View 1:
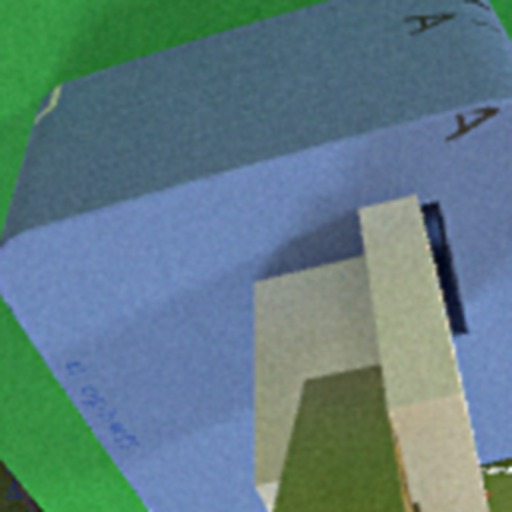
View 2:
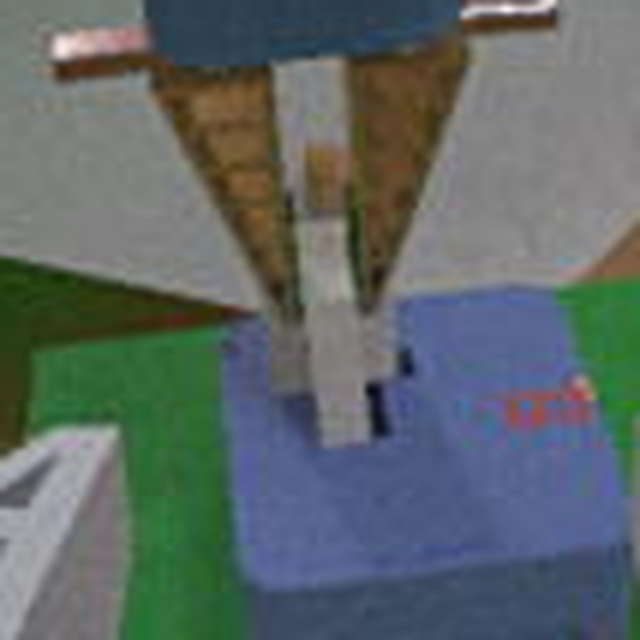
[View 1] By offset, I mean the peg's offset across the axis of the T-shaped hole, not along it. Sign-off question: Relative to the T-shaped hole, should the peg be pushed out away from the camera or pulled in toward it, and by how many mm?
Out away from the camera, 3.5 mm
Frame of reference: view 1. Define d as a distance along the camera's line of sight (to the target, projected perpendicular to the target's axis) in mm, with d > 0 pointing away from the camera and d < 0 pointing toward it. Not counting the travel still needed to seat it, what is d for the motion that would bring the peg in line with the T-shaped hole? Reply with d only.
3.5
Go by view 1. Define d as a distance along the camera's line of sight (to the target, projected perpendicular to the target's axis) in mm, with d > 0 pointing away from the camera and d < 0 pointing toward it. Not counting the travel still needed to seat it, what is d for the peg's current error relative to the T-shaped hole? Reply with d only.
-3.5
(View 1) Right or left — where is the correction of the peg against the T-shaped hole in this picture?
Right
